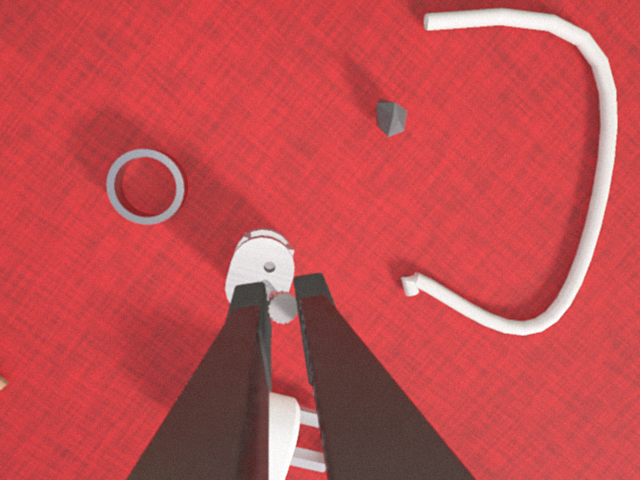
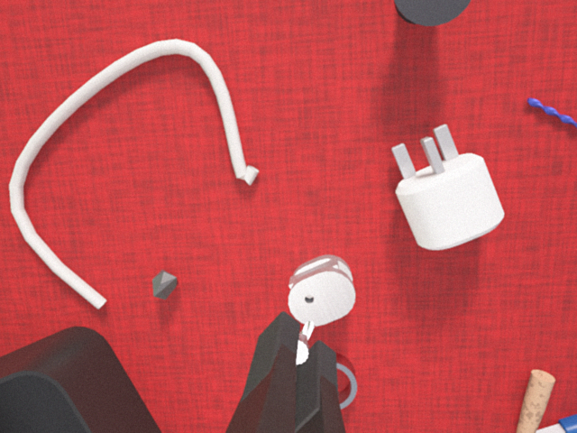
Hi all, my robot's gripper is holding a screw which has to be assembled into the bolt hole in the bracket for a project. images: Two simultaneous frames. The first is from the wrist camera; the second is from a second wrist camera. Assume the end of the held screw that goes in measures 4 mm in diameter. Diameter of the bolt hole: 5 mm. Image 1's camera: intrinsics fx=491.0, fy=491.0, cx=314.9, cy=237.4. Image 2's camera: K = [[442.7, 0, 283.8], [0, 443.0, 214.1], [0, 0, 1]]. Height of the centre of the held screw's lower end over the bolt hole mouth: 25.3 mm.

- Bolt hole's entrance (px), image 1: [269, 267]
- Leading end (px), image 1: [264, 284]
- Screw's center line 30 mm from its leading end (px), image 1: [283, 307]
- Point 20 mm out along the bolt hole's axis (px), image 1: [269, 280]
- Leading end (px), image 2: [310, 324]
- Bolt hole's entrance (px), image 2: [309, 299]
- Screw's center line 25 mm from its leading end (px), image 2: [299, 345]
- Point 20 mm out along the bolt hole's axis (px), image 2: [308, 317]
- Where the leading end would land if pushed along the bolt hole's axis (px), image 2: [311, 301]
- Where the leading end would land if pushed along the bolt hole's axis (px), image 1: [265, 267]
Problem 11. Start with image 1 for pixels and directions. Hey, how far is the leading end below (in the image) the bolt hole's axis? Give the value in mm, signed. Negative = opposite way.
0.1
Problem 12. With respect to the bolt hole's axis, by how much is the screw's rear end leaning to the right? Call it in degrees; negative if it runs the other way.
12
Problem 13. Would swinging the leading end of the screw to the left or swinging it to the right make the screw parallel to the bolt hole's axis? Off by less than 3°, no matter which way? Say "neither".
Right
